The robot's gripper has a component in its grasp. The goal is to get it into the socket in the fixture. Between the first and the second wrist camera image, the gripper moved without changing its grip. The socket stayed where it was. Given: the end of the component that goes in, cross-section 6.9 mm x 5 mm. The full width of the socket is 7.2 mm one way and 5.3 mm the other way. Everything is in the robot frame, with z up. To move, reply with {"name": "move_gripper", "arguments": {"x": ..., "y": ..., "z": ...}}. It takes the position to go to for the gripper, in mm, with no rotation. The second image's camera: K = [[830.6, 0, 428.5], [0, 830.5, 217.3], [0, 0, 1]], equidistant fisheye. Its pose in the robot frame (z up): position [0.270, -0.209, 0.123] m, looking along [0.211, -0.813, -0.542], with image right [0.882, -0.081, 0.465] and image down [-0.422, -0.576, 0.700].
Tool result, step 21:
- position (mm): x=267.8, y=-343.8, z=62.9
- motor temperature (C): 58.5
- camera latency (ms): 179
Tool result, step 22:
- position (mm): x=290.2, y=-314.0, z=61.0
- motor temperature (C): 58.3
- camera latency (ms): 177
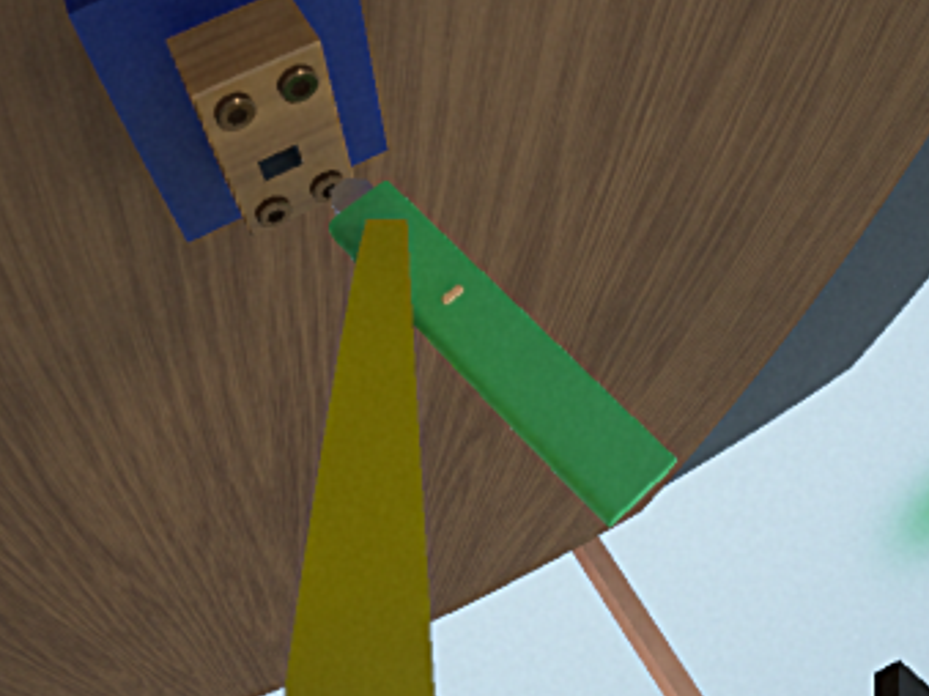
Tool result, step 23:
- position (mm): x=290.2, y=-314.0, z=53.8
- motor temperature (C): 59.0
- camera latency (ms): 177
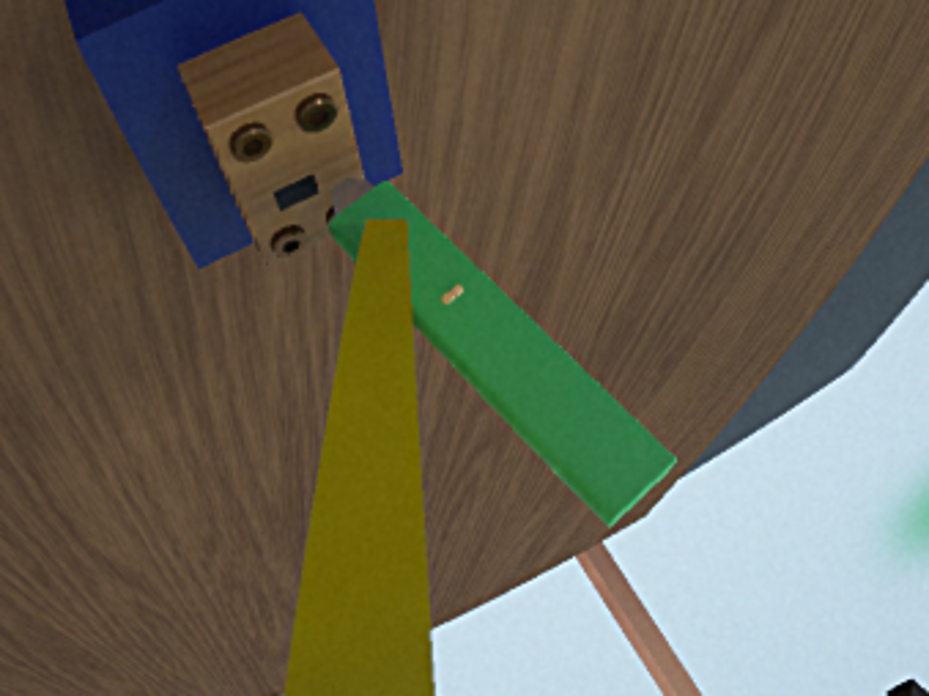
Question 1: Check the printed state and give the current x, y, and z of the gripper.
x=290.2, y=-314.0, z=53.8
